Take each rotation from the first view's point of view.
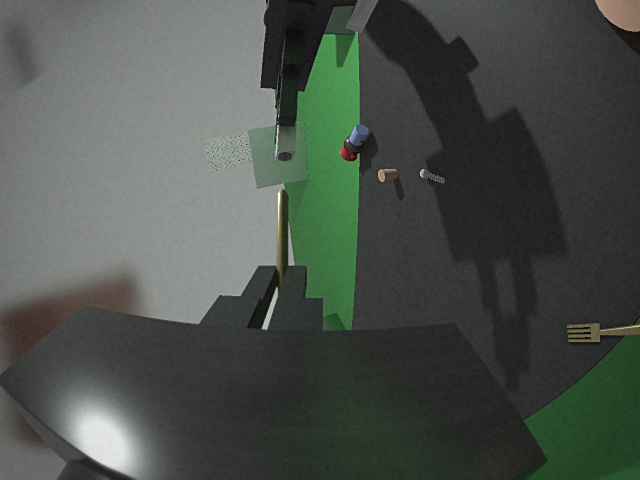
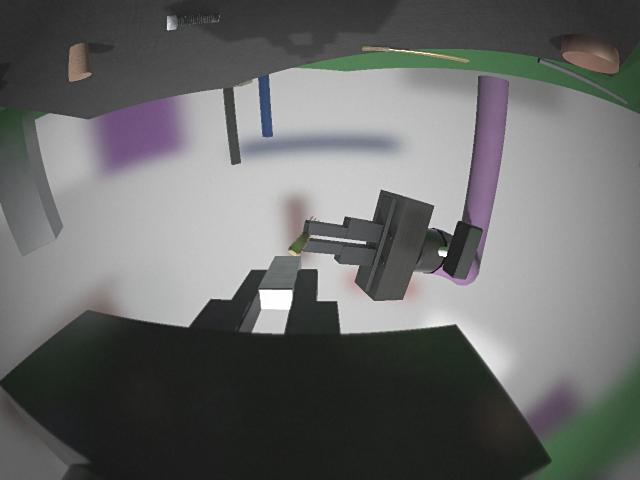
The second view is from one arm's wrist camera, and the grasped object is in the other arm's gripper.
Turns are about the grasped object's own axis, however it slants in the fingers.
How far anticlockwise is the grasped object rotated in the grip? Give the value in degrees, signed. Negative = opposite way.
19
